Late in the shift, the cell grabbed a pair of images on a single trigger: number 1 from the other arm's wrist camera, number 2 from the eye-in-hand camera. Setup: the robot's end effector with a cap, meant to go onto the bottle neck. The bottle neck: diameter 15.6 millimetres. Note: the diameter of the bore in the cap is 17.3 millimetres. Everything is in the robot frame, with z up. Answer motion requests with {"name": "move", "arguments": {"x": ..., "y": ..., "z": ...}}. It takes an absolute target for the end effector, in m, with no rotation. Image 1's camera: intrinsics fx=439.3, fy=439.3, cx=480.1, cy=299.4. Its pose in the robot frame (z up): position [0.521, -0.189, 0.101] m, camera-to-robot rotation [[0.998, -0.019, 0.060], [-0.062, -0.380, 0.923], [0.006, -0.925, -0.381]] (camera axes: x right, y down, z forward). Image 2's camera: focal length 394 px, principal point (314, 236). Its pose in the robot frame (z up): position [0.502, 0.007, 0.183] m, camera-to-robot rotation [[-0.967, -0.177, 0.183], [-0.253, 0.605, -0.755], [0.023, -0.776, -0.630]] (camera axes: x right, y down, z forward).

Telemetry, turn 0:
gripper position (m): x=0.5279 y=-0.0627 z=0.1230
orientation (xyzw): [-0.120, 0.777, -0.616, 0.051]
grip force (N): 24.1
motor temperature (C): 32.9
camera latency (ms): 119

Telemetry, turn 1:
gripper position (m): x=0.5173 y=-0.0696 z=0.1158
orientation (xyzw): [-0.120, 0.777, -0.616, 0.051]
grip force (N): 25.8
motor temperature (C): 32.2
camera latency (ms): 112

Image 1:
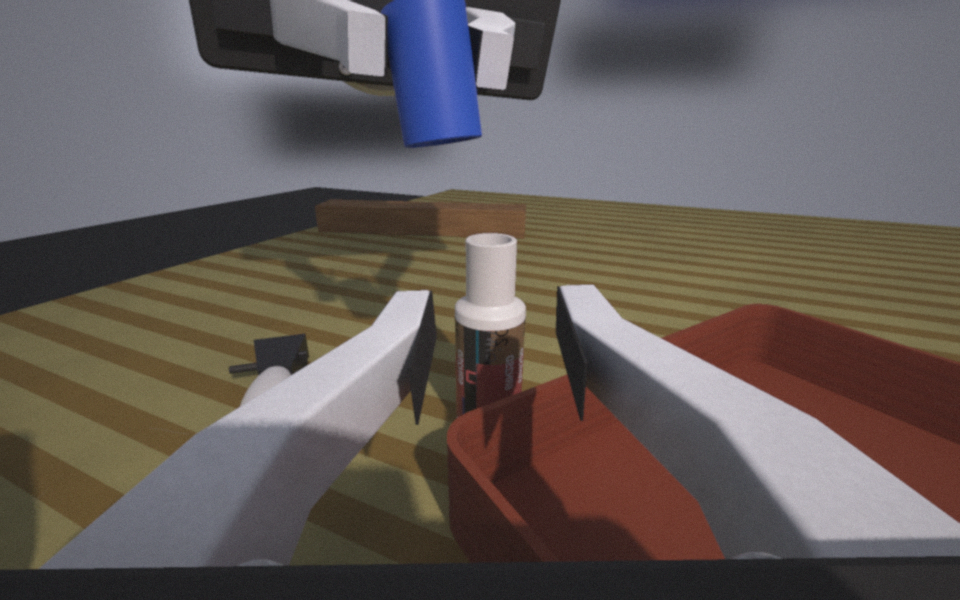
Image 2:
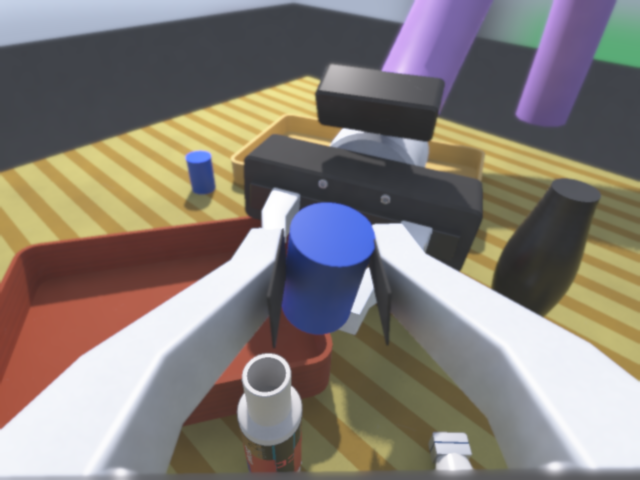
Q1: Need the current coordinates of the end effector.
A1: x=0.5173 y=-0.0696 z=0.1158
